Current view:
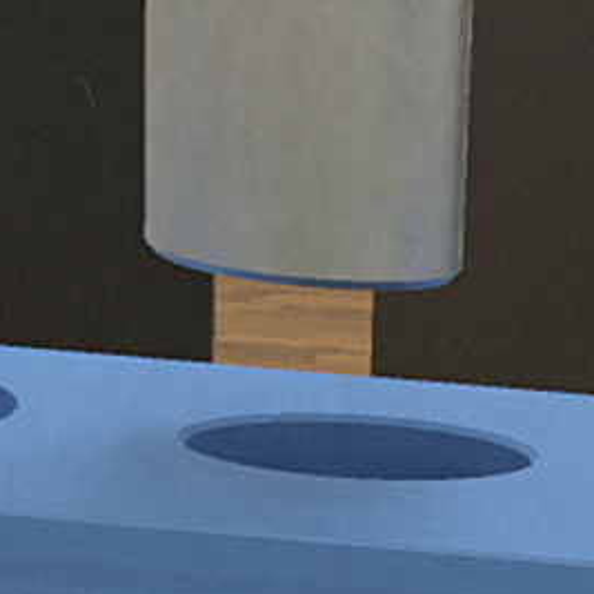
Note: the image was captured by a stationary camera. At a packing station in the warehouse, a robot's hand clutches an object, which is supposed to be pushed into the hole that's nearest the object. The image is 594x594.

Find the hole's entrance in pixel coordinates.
(358, 445)
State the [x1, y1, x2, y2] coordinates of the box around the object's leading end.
[156, 237, 450, 290]
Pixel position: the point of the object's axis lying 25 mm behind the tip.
(307, 28)
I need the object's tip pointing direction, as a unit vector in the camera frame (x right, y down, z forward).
[-0.07, 0.95, 0.31]
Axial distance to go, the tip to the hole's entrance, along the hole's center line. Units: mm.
19.8 mm
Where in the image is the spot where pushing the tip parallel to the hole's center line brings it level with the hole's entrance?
(298, 440)
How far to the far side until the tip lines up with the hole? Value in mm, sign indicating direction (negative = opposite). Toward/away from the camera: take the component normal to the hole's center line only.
-1.3
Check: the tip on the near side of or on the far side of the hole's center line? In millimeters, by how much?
far side, 1.3 mm
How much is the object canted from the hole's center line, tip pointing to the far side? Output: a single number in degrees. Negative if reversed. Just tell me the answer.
1
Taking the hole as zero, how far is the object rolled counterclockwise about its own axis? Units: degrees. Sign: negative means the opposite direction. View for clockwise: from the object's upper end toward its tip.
-23
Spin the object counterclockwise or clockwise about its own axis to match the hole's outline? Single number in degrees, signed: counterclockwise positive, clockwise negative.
23
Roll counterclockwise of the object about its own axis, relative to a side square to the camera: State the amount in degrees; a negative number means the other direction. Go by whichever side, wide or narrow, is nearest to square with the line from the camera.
-36
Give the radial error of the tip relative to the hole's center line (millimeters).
6.7 mm
